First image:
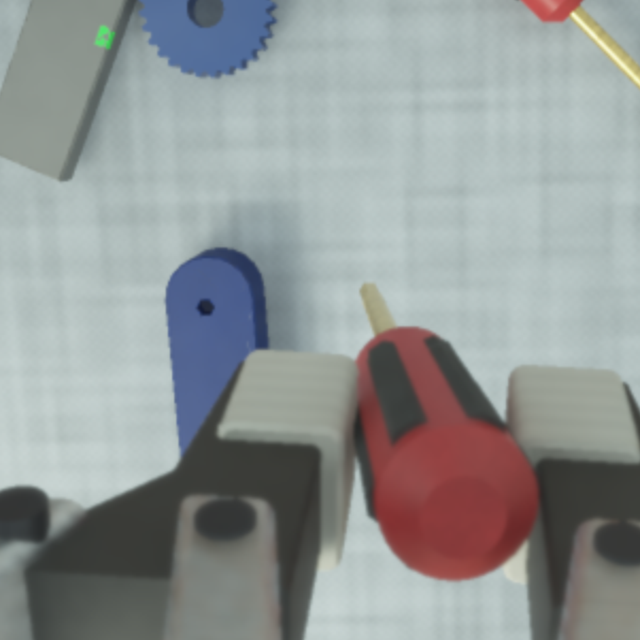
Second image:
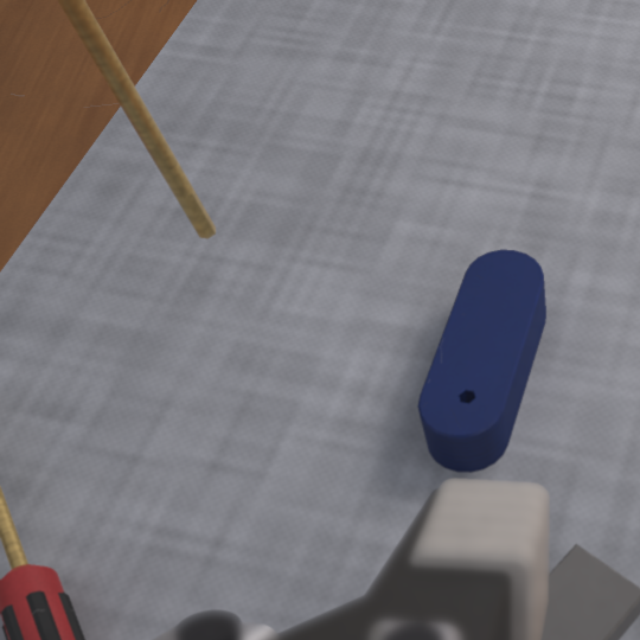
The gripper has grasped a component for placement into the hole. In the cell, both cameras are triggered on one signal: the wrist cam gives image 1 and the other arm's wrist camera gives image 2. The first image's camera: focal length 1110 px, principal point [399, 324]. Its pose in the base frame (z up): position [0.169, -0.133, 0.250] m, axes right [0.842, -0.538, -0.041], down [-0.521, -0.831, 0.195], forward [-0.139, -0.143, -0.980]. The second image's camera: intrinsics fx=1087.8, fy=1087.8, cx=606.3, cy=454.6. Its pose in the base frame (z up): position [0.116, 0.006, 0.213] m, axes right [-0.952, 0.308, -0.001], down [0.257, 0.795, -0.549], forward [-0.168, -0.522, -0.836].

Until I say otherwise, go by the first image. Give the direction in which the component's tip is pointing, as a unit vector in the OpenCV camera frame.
[-0.09, -0.19, 0.98]
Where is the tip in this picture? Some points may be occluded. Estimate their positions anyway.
[369, 291]
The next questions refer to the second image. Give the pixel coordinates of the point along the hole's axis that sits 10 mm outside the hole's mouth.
[461, 369]
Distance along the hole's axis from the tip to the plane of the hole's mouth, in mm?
53.7 mm
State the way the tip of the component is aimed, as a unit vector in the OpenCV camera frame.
[0.13, 0.56, 0.81]
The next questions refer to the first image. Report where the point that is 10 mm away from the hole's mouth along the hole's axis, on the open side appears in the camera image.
[195, 316]
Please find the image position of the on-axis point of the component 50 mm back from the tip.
[395, 355]
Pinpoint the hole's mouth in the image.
[205, 307]
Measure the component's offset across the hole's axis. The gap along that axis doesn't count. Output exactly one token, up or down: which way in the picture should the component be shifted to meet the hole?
down
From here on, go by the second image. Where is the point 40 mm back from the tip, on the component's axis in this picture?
[95, 42]
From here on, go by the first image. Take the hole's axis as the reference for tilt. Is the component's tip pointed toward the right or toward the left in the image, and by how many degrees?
Toward the left, 7.6°
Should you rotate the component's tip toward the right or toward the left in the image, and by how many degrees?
Toward the right, 7.6°
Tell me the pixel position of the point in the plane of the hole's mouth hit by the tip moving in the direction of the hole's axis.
[386, 249]
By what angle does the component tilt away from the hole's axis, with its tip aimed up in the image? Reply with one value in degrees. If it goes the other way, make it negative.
-0.5
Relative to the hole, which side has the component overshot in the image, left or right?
Right
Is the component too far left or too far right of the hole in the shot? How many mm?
Right, 39.3 mm
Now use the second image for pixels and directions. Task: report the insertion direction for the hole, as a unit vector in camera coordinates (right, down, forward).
[0.00, 0.55, 0.84]
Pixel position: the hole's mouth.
[466, 396]
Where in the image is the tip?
[208, 233]
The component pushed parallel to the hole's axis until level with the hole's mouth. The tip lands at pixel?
[281, 405]
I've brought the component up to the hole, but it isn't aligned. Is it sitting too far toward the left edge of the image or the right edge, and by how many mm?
The left edge, 39.7 mm
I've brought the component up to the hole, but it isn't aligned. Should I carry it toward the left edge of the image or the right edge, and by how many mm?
The right edge, 39.7 mm
